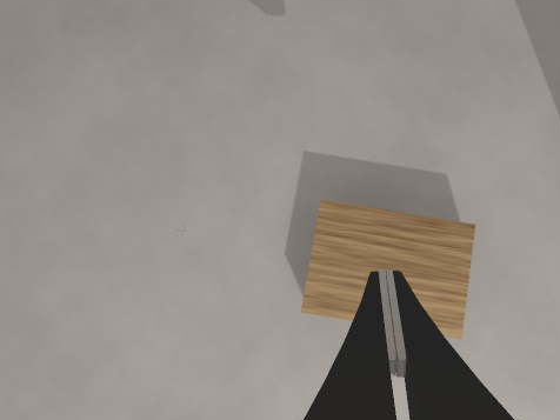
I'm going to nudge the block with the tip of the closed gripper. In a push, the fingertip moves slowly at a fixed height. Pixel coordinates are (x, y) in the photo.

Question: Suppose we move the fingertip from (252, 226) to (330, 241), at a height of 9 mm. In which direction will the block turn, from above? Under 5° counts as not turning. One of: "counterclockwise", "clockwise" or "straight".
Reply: straight
